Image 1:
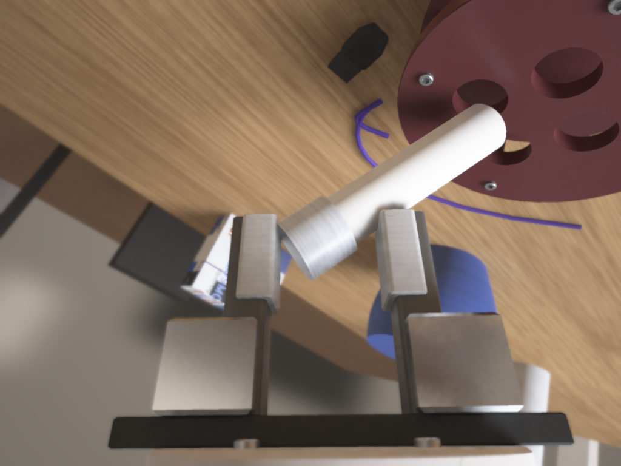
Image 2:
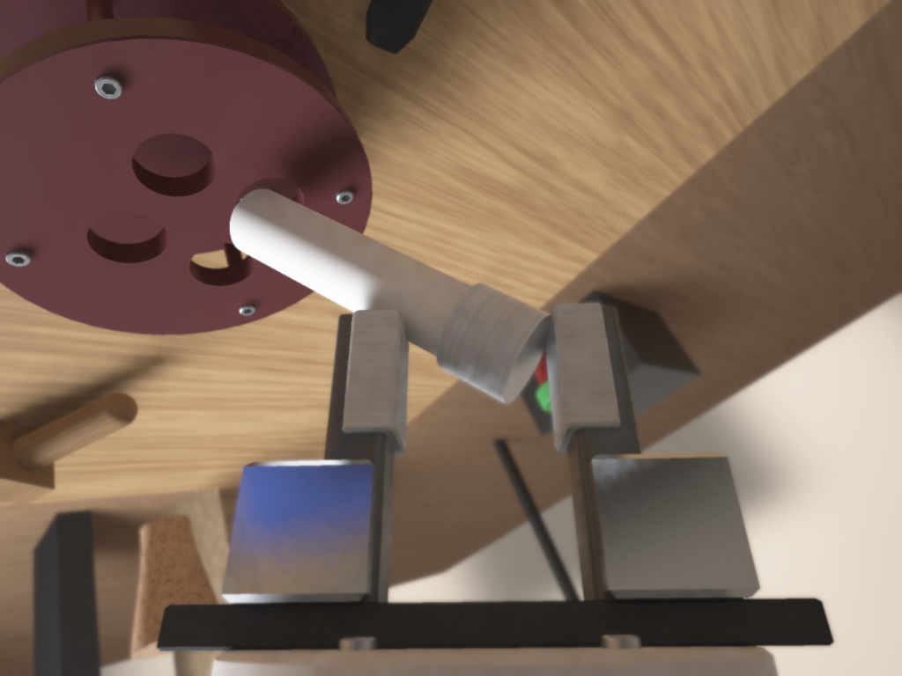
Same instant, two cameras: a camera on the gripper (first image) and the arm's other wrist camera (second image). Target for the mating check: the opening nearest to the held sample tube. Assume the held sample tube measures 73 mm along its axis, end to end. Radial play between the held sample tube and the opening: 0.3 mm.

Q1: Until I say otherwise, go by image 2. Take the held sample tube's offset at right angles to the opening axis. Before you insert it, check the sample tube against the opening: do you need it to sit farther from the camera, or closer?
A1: Farther
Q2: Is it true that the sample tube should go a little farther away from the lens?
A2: Yes
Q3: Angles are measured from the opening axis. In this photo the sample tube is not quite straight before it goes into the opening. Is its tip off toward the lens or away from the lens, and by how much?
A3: Away from the lens, 7.6°
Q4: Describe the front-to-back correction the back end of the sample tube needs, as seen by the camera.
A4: Leaning away from the camera
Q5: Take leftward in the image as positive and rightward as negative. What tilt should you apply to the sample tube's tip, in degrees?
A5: -34.2°
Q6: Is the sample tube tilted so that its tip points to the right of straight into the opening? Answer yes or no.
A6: no
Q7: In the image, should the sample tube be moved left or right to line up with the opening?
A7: Right
